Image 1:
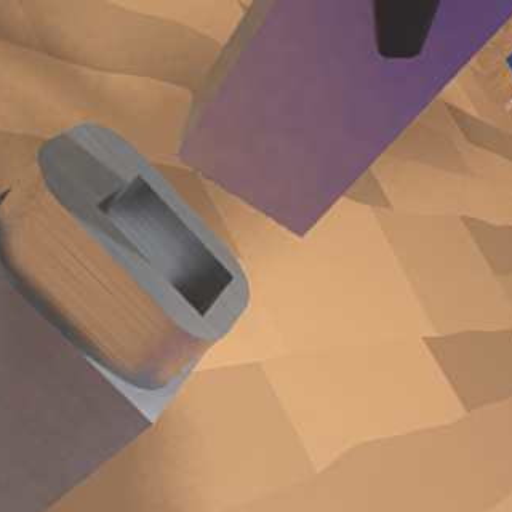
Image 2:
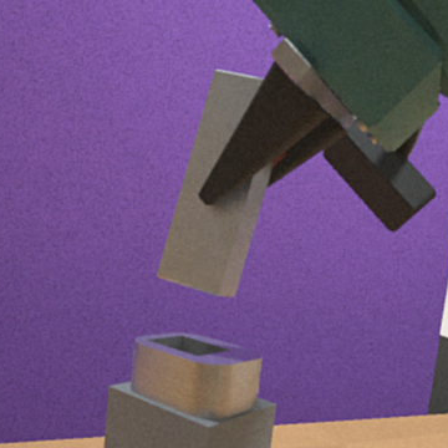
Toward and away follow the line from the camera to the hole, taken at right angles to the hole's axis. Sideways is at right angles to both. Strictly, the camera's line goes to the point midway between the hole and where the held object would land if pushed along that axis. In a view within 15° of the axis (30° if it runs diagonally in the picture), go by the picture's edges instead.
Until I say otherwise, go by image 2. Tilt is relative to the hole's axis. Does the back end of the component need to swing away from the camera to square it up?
No
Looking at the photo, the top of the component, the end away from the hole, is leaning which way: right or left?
right
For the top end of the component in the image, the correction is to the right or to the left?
left
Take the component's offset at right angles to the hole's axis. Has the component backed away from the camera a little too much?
Yes
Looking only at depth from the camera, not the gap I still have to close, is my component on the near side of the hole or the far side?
It's on the far side.
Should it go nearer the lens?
Yes
